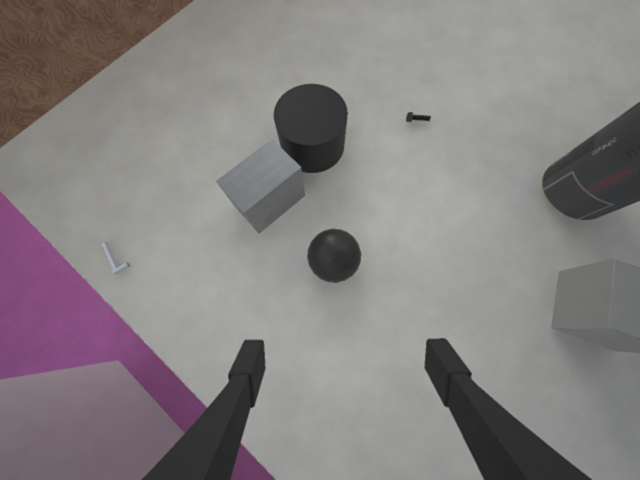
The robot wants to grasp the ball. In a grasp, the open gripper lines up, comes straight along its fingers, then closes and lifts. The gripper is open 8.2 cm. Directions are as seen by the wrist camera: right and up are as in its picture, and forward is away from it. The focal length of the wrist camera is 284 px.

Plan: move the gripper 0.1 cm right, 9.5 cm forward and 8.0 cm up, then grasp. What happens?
The fingers miss it, and close on air.

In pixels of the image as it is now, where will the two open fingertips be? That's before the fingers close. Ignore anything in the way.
(287, 215) and (384, 214)

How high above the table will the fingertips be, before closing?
3.8 cm

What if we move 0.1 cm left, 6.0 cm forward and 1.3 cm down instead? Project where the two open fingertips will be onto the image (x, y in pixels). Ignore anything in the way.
(280, 338) and (393, 337)

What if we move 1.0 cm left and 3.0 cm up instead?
(245, 295) and (404, 294)

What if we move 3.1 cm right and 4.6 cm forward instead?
(323, 327) and (445, 326)

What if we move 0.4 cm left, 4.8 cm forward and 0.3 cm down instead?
(272, 331) and (393, 330)
